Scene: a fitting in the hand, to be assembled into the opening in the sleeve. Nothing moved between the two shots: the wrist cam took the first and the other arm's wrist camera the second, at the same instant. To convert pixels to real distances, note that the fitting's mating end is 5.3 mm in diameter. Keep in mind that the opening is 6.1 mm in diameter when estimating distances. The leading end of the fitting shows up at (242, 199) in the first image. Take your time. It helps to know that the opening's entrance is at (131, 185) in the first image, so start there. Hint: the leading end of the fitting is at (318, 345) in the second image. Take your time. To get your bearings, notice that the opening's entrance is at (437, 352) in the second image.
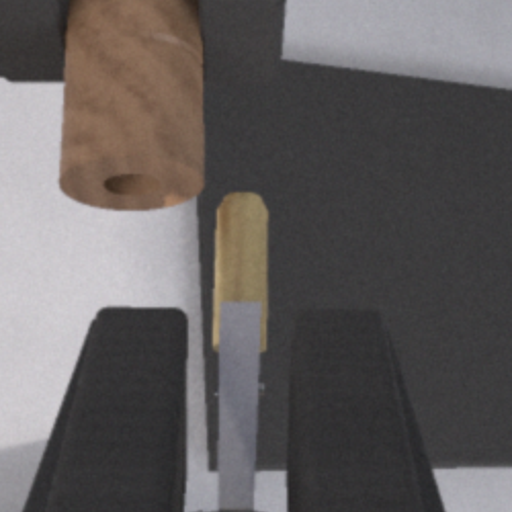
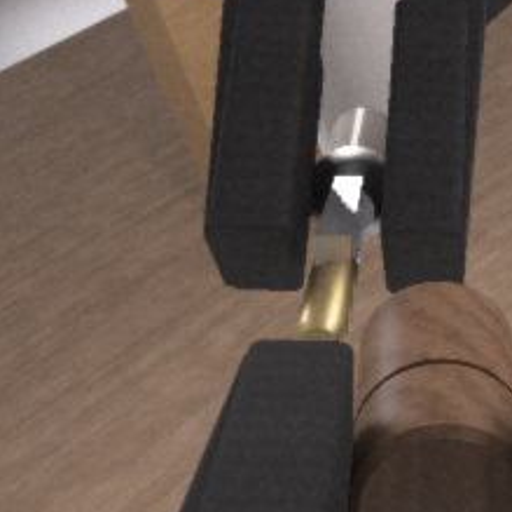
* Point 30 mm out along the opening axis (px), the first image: (125, 486)
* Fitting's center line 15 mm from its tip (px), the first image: (239, 340)
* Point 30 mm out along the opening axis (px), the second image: (432, 219)
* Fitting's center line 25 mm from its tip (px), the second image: (343, 233)
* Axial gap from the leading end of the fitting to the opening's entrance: 2 mm
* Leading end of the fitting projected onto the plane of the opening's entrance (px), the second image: (317, 355)
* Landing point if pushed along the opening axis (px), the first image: (242, 183)

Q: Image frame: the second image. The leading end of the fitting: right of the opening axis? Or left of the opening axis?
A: Left

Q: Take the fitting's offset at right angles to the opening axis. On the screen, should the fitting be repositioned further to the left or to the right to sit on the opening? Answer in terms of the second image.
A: It should be repositioned further to the right.

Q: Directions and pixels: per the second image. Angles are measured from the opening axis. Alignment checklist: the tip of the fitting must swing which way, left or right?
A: right

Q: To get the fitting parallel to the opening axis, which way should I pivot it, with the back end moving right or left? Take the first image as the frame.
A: Right

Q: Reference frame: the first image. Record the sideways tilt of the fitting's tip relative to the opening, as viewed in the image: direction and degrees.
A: Right, 2.9°
